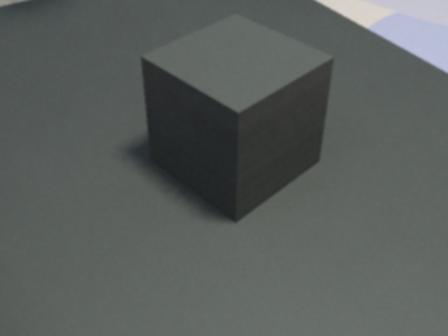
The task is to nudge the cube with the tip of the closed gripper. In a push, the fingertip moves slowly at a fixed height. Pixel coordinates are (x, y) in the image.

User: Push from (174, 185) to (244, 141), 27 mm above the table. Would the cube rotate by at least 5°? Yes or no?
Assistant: Yes
